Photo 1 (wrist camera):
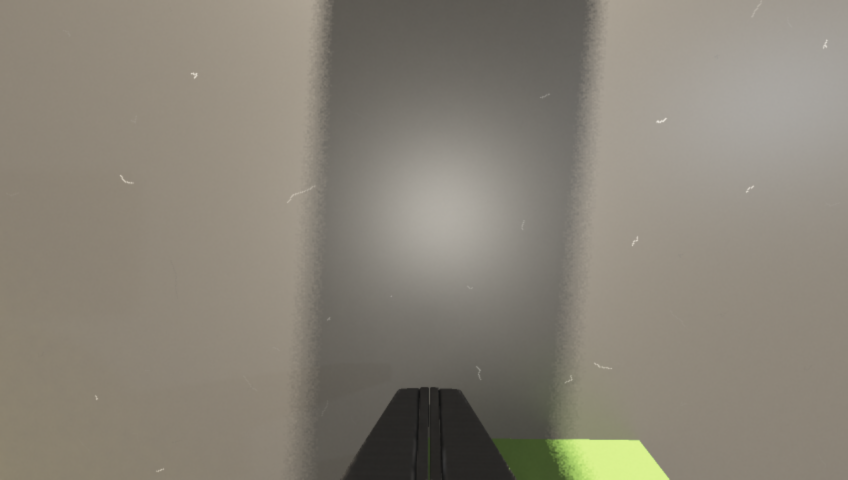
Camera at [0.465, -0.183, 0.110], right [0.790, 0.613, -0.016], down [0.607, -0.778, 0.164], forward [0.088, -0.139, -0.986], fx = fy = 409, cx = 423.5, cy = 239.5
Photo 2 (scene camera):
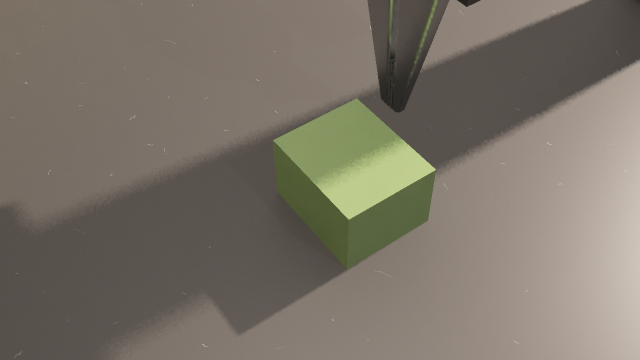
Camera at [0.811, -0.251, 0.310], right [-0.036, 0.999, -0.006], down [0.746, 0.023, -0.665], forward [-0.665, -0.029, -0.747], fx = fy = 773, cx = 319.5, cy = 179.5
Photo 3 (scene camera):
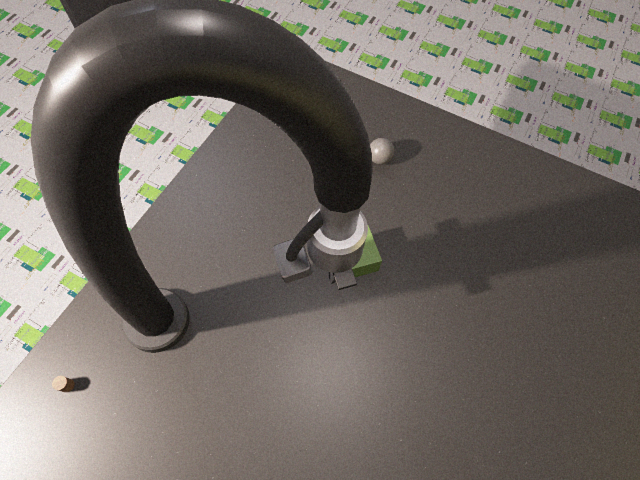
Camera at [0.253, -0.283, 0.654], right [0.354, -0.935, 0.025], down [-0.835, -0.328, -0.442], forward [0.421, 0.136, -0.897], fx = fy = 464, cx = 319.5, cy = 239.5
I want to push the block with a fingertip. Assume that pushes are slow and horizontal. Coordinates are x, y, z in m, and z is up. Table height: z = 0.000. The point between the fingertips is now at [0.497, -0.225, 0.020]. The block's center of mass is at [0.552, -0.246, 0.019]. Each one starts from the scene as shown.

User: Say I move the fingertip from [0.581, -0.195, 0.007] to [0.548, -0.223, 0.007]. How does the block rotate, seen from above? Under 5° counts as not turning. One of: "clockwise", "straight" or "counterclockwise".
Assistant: counterclockwise

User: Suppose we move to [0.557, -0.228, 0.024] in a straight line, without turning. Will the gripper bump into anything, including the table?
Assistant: Yes.

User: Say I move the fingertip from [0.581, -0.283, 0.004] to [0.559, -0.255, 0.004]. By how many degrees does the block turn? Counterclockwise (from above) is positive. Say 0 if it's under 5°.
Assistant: 0
